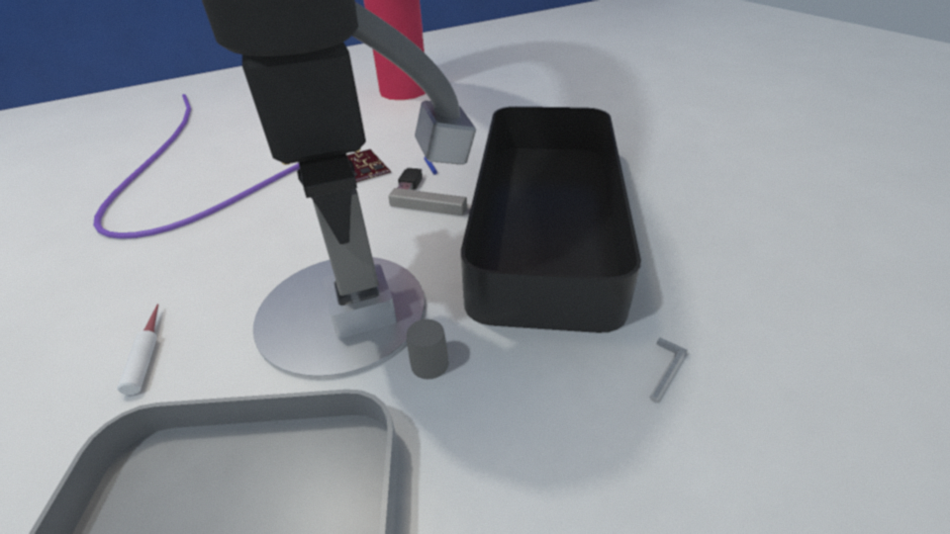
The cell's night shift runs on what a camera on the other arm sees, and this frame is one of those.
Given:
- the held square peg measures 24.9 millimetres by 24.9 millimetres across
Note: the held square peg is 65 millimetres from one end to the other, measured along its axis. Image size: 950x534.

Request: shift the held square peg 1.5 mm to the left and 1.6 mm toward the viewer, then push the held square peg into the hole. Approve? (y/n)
No. Tilt the held square peg's upper end 5° toward the viewer, pivoting on its tip. Then make that move, and guide it straight in.
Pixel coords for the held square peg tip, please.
(356,280)
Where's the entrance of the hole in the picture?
(356,288)
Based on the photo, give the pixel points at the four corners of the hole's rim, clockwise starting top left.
(334,281), (372,271), (379,295), (339,305)
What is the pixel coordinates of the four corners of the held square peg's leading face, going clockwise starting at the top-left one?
(335,274), (372,265), (379,285), (340,296)
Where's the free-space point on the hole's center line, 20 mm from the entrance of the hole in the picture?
(350,264)
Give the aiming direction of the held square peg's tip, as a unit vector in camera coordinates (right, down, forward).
[0.06, 0.80, 0.59]
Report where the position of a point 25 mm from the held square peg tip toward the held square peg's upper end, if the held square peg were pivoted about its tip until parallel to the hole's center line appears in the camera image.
(349,249)
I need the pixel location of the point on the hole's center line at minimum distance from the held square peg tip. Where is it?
(354,282)
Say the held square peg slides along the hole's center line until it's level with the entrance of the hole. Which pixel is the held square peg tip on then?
(358,286)
